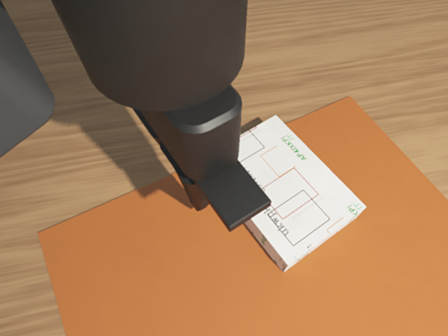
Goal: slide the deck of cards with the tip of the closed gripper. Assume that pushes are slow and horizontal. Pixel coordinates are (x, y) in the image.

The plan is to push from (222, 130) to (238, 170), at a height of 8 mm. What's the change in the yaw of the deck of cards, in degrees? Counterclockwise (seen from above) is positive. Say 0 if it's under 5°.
13
